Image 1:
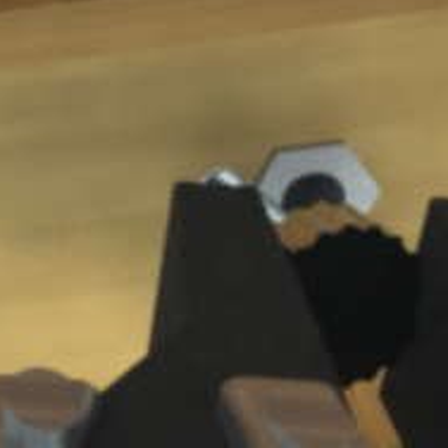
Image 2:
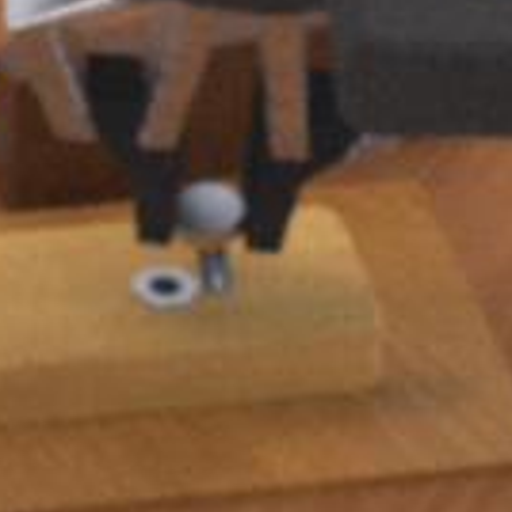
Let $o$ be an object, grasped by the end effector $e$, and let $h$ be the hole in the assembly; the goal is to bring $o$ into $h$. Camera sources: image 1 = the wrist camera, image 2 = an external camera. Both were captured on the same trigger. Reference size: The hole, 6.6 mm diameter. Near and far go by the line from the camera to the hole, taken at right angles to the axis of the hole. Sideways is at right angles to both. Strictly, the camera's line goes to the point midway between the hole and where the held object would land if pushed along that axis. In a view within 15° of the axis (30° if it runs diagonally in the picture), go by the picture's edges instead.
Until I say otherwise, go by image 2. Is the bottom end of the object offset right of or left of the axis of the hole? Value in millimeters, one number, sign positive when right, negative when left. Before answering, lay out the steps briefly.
Tip at (216, 286), hole at (165, 285)
Gap along the axis ≈ 0.8 mm
Pushed straight in, it lands at (216, 289)
Its miss has a component of 51.8 px right
Scale that way ≈ 5.12 px/mm
Offset = 51.8 / 5.12 = 10.1 mm
Answer: 10.1
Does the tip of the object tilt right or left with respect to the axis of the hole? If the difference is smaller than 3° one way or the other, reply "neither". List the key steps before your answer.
Tip at (216, 286)
20 mm back along its center line: (206, 214)
If it were straight, that would be at (222, 202)
The difference has a component of 14.9 px left
At about 5.23 px/mm, that's 14.9 / 5.23 = 2.8 mm
Its back end leans asin(2.8 / 20) = 8° that way, so its tip points right
Answer: Right
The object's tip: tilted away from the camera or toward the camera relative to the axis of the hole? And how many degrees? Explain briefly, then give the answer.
Tip at (216, 286)
20 mm back along its center line: (206, 214)
If it were straight, that would be at (222, 202)
The difference has a component of 10.6 px toward the camera
At about 2.97 px/mm, that's 10.6 / 2.97 = 3.6 mm
Its back end leans asin(3.6 / 20) = 10° that way, so its tip points away from the camera
Answer: Away, 10°
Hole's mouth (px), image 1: (313, 200)
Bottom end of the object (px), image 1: (219, 195)
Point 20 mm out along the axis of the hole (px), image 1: (409, 340)
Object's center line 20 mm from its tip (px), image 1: (336, 298)
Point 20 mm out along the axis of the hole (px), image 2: (169, 202)
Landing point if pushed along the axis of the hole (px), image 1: (217, 190)
